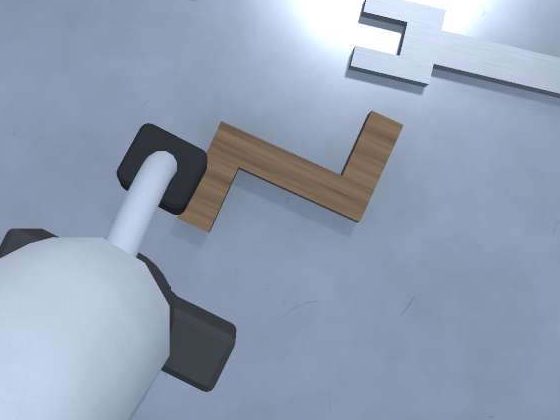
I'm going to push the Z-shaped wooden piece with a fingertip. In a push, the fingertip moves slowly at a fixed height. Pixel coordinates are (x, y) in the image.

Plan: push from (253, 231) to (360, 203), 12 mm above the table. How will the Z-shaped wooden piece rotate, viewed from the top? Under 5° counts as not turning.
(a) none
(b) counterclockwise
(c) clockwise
b
